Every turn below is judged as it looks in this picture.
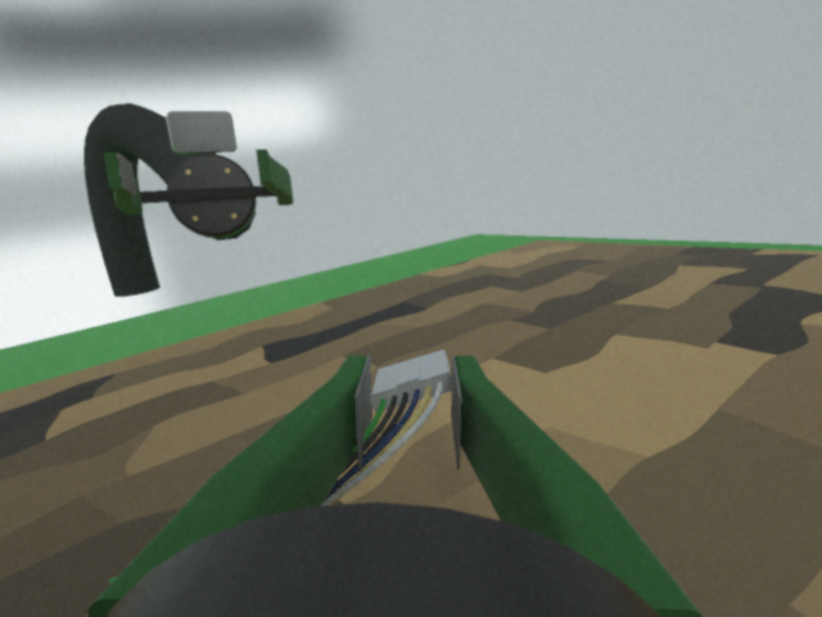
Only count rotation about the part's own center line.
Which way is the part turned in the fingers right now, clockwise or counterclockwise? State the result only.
Counterclockwise
